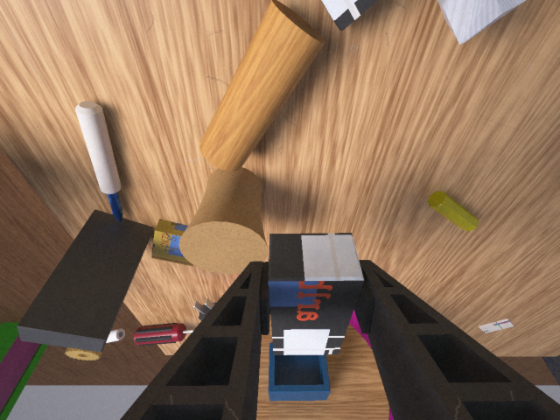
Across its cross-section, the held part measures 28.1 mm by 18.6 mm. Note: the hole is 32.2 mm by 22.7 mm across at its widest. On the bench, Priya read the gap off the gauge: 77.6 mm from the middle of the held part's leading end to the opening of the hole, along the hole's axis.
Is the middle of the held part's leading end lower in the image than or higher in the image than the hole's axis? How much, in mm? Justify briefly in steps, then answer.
Tip at [304, 333], hole at [298, 365]
Gap along the axis ≈ 77.6 mm
Pushed straight in, it lands at [298, 378]
Its miss has a component of 13.2 px toward the bottom of the picture
Scale that way ≈ 1.69 px/mm
Offset = 13.2 / 1.69 = 7.8 mm
Final answer: Lower, 7.8 mm
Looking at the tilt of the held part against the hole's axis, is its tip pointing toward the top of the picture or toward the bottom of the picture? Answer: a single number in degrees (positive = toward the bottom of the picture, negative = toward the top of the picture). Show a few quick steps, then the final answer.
Tip at [304, 333]
50 mm back along its center line: [311, 271]
If it were straight, that would be at [311, 276]
The difference has a component of 5.4 px toward the top of the picture
At about 2.63 px/mm, that's 5.4 / 2.63 = 2.1 mm
Its back end leans asin(2.1 / 50) = 2° that way, so its tip points toward the bottom of the picture
Final answer: 2
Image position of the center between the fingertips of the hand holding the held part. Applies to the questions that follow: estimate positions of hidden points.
[309, 276]
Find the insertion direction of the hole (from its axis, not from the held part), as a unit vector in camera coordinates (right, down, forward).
[0.01, 0.71, 0.70]
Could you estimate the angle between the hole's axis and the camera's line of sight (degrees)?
15 deg
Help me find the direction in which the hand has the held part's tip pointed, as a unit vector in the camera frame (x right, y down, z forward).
[0.01, 0.74, 0.67]
